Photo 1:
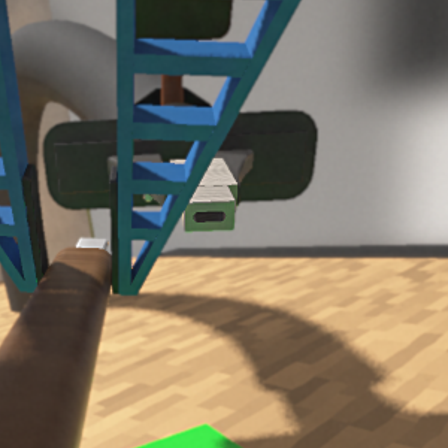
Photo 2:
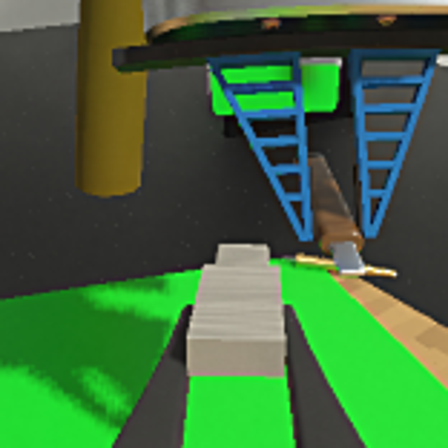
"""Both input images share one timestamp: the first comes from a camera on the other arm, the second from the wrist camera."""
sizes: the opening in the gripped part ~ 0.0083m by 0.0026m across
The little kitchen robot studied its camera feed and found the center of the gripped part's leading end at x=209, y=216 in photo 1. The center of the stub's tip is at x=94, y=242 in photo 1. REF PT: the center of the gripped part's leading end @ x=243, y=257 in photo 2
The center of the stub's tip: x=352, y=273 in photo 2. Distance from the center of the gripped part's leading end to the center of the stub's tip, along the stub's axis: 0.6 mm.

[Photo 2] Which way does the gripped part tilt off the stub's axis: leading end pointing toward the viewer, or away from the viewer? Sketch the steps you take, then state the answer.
Leading end at x=243, y=257
50 mm back along its center line: x=237, y=331
If it were straight, that would be at x=244, y=348
The difference has a component of 17.7 px toward the viewer
At about 4.31 px/mm, that's 17.7 / 4.31 = 4.1 mm
Its tail end leans asin(4.1 / 50) = 5° that way, so its leading end points away from the viewer
=> Away

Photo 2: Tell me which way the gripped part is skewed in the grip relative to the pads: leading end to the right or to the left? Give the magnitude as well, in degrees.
Right, 2°

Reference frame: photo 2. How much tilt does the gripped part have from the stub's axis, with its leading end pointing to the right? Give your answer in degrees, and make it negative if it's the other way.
1

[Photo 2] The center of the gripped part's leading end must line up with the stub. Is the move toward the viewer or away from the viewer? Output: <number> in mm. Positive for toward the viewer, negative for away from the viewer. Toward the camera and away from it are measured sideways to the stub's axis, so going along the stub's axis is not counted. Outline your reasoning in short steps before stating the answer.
Photo 2: leading end at x=243, y=257, stub at x=352, y=273
Photo 1: leading end at x=209, y=216, stub at x=94, y=242
Let g be the gap along the axis, d the offset away from photo 2's camera, and s the offset to the right in photo 2
s ≈ -28.4 mm
In photo 2 it looks -14.4 mm out along the axis: 0.42 g + 0.89 d + 0.16 s = -14.4
In photo 1 it looks 17.8 mm out along the axis: 0.23 g - 0.94 d - 0.24 s = 17.8
Solving: g = 0.9 mm, d = -11.5 mm
=> -11.5

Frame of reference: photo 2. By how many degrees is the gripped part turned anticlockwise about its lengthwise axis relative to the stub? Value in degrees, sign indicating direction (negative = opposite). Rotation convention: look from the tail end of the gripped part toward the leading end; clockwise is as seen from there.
-4

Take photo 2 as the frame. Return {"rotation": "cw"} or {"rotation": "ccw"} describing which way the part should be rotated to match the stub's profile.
{"rotation": "ccw"}

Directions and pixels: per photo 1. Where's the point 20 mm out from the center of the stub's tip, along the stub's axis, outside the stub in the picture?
x=100, y=227

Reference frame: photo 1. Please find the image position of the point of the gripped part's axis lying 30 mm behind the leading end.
x=202, y=191

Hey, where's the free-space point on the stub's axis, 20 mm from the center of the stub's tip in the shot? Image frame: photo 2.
x=364, y=305

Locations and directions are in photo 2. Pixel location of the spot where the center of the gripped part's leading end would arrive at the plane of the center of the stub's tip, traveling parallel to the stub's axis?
x=243, y=256

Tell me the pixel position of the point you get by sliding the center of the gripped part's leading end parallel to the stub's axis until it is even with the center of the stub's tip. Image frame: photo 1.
x=209, y=217

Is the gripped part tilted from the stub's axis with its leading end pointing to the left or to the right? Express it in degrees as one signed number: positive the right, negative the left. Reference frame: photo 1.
-1
